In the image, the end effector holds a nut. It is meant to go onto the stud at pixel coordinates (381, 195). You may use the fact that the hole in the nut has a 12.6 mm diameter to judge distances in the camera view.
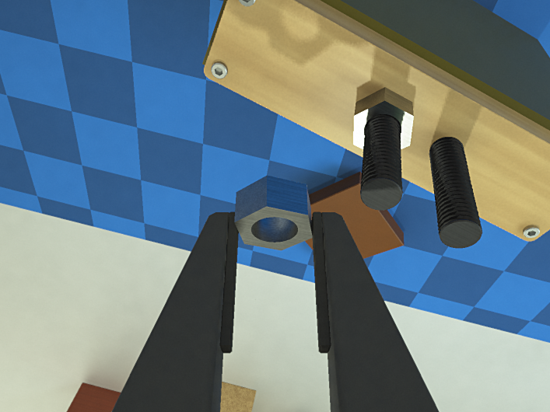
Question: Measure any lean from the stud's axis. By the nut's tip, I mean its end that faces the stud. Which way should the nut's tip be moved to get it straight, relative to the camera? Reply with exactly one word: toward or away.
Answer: away

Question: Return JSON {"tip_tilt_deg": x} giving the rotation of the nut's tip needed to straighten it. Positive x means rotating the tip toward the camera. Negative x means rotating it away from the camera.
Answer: {"tip_tilt_deg": -13}

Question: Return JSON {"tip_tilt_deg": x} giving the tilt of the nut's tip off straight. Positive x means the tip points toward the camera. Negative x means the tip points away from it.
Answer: {"tip_tilt_deg": 13}

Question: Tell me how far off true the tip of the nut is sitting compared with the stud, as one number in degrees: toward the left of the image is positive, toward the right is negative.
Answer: 11°

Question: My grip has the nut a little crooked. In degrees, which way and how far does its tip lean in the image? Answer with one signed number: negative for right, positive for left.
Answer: 11°

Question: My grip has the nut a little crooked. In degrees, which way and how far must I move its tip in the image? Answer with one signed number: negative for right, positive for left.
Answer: -11°

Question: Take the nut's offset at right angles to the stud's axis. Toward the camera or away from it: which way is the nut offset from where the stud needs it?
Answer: Away

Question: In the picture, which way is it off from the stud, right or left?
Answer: left
